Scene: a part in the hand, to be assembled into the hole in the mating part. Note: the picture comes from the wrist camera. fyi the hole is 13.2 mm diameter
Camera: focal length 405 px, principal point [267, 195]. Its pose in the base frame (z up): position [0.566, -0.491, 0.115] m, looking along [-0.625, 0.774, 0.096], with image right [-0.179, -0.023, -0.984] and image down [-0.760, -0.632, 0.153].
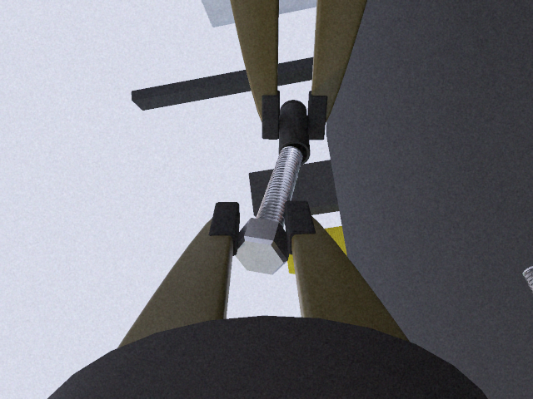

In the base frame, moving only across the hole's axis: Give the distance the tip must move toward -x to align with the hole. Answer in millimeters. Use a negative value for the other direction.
3

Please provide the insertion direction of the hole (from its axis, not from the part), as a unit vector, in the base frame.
[0.00, 1.00, -0.06]

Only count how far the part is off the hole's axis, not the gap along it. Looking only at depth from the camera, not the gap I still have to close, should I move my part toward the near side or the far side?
Toward the far side.

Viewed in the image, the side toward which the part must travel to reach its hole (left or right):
Right

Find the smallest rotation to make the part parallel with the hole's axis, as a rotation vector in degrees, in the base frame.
[11, 0, -2]

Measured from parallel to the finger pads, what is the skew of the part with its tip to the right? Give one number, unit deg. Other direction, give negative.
14

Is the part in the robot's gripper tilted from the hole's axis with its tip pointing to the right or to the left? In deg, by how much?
right, 11°

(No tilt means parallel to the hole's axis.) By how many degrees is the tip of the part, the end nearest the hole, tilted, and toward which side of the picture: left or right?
11° to the right
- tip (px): [291, 155]
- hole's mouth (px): [294, 154]
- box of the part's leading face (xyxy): [279, 145, 302, 165]
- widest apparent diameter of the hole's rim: 26 px
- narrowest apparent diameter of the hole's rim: 21 px
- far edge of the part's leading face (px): [291, 165]
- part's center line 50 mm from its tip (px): [269, 224]
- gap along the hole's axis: 6 mm
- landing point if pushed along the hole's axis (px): [291, 149]
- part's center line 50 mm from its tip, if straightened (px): [292, 226]
